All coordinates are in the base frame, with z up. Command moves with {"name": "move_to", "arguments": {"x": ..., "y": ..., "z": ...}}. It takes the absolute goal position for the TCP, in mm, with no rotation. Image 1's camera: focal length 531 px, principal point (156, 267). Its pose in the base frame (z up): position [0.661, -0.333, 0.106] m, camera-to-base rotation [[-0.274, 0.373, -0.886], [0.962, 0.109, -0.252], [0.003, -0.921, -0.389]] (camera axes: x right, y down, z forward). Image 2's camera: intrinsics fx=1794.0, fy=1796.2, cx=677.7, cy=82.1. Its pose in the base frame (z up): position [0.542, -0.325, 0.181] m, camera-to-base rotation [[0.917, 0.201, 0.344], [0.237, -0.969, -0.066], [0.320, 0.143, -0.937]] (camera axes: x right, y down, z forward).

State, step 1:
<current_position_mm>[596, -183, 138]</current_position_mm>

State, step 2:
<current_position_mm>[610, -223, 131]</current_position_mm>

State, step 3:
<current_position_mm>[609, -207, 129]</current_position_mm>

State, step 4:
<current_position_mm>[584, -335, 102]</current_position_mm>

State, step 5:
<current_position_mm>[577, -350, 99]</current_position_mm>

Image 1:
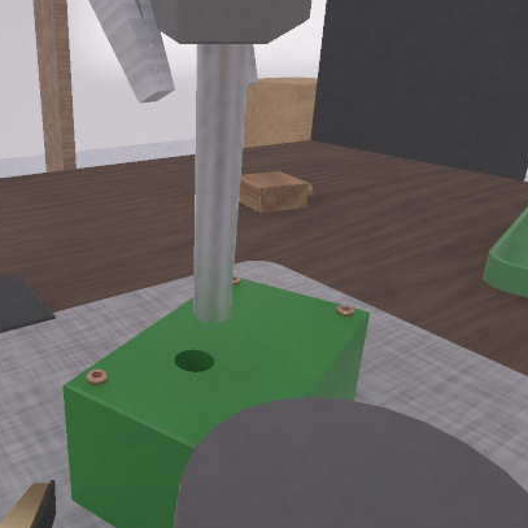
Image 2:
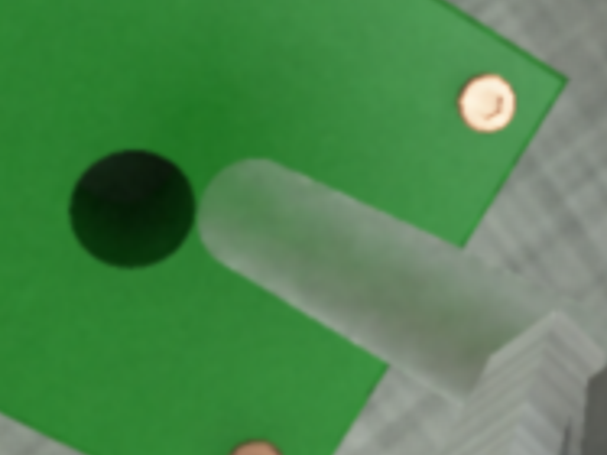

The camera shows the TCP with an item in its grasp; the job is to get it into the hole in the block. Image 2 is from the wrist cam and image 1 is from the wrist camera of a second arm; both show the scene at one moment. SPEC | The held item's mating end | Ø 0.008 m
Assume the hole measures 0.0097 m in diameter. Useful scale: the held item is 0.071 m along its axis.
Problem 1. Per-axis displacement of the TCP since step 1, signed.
[-19, -167, -39]
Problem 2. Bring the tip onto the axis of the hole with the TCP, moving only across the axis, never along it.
{"name": "move_to", "arguments": {"x": 571, "y": -355, "z": 99}}
